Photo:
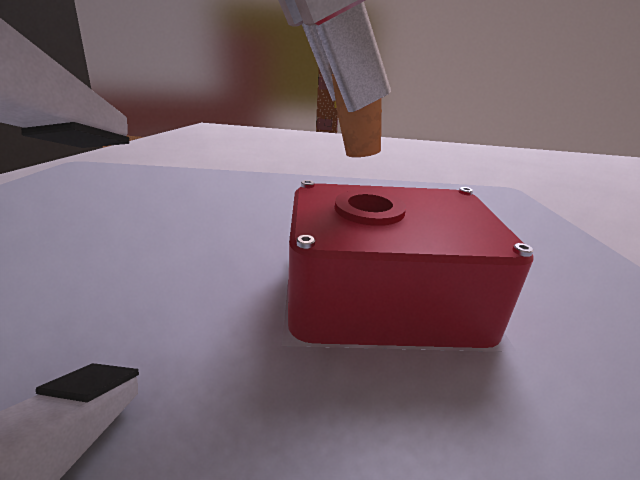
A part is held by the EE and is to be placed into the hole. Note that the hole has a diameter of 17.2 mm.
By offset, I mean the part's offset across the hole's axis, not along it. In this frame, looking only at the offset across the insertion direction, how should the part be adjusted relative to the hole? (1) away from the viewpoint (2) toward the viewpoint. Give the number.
2
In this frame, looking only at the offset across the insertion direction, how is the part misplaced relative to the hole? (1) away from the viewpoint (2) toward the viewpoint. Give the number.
1
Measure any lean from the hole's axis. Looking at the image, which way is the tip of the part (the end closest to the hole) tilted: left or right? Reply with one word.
right
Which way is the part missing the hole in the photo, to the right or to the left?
It's missing it to the left.
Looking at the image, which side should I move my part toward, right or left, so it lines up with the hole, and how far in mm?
Right, 5.0 mm
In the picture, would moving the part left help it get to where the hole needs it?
No
